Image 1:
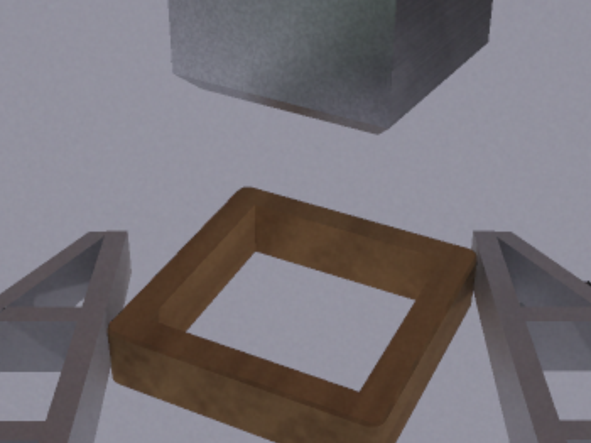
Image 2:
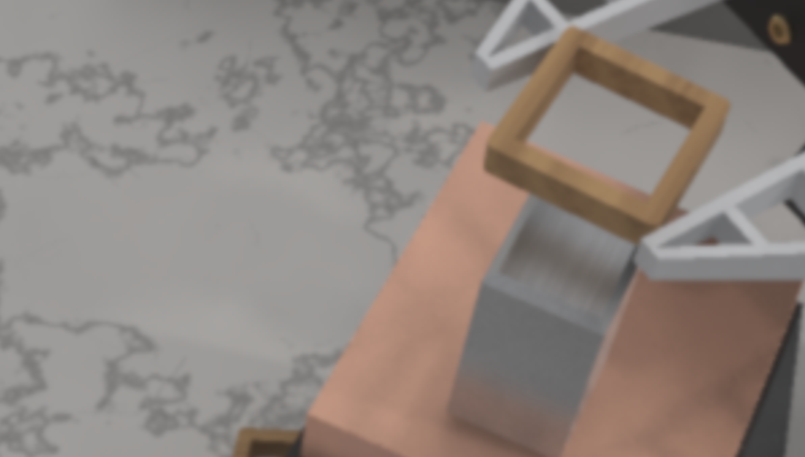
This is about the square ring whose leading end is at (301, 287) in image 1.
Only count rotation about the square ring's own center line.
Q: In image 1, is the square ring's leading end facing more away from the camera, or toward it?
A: toward
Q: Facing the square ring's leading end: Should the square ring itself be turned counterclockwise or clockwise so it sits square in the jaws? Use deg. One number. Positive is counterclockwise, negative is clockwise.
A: 26
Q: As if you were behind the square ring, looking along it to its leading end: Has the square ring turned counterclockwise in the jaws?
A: yes
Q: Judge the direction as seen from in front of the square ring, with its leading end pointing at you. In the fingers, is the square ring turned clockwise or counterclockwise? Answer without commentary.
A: clockwise
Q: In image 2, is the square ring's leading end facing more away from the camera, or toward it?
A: away
